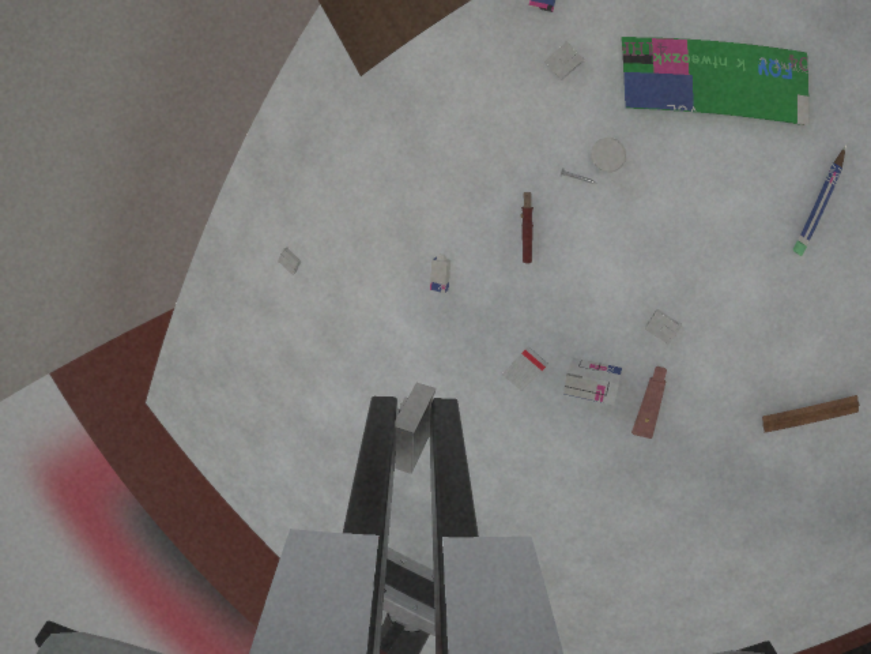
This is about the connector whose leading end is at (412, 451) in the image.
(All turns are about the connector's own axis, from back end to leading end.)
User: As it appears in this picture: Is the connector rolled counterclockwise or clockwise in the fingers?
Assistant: clockwise

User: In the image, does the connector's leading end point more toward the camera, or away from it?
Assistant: away
